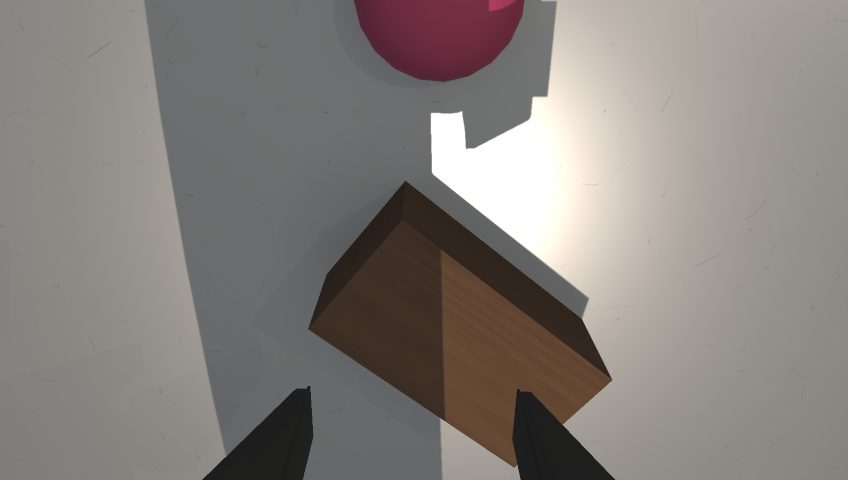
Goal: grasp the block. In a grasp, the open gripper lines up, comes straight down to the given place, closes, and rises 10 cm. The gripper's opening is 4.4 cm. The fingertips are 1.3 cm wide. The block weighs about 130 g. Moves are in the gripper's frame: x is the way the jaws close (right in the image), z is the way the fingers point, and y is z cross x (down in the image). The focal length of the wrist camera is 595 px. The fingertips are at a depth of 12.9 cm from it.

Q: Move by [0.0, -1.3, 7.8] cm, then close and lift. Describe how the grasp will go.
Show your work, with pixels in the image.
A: Open fingertips: [349, 226] and [482, 228]
Their height above the table: 4.0 cm
Way in: clear.
The fingers overlap it by 0.4 cm from their tips.
They meet a corner or a slope.
That's too steep for friction to hold.
Answer: It slips out as the fingers close.

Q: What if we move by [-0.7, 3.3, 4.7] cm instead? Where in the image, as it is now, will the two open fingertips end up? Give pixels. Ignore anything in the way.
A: [320, 398] and [461, 400]

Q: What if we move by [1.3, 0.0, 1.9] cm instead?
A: [379, 361] and [556, 364]

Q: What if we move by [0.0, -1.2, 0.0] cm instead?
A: [309, 363] and [519, 366]

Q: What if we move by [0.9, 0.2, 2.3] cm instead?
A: [362, 360] and [535, 363]

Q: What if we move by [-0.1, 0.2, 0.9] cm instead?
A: [314, 392] and [503, 394]

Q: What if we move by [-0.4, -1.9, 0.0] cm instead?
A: [289, 333] and [504, 337]
